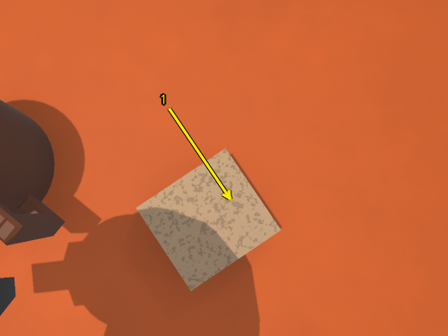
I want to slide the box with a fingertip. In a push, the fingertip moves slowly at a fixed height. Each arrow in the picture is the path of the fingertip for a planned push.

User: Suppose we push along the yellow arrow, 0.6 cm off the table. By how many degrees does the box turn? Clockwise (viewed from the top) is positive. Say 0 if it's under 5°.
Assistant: 35

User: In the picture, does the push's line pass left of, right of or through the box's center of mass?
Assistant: Right of it

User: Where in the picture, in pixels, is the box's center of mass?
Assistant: (206, 218)

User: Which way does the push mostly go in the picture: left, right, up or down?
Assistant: down

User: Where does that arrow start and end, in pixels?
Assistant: From (169, 109) to (229, 198)
